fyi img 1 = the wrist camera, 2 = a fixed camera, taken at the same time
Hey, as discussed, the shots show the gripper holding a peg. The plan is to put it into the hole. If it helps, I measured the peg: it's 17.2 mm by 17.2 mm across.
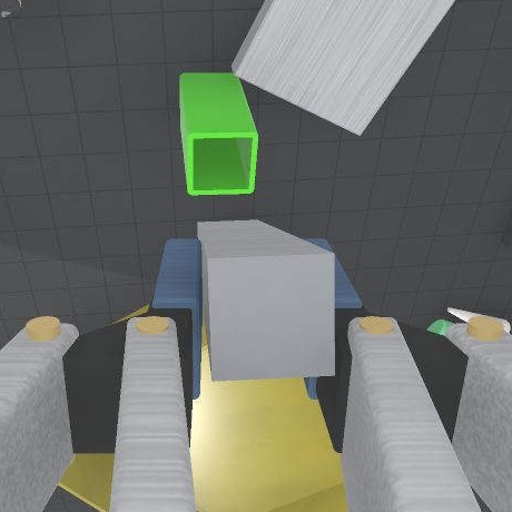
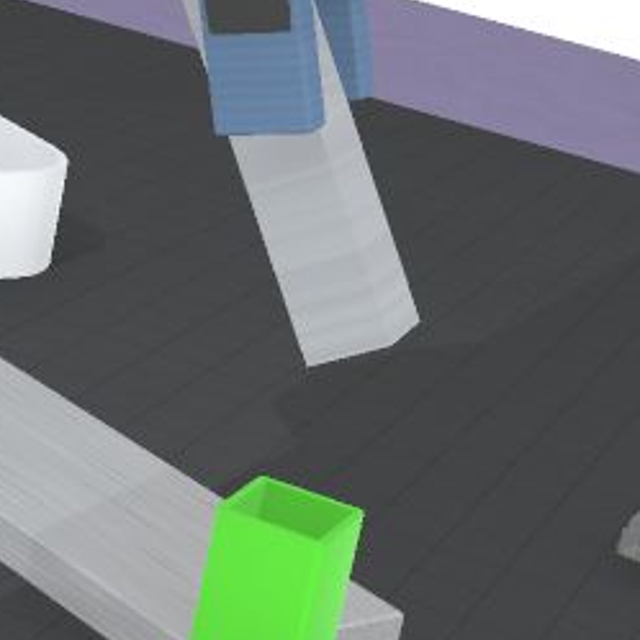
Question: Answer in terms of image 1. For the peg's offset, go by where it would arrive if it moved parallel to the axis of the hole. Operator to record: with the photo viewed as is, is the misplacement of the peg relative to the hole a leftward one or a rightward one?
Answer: Leftward

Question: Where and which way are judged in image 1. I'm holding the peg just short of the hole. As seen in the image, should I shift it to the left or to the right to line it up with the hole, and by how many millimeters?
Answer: To the right, 3.2 mm

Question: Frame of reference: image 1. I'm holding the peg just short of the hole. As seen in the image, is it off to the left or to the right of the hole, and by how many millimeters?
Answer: To the left, 3.2 mm

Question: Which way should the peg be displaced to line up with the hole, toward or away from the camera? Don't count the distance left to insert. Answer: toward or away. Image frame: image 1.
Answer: toward

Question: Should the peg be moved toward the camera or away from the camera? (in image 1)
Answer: toward the camera

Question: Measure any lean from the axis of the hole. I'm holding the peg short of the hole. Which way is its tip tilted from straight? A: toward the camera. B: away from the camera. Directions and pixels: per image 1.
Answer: B

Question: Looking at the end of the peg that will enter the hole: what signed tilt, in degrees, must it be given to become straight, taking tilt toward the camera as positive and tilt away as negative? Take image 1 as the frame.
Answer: 31°

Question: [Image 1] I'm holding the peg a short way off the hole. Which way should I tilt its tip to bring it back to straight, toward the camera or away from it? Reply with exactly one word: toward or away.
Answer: toward
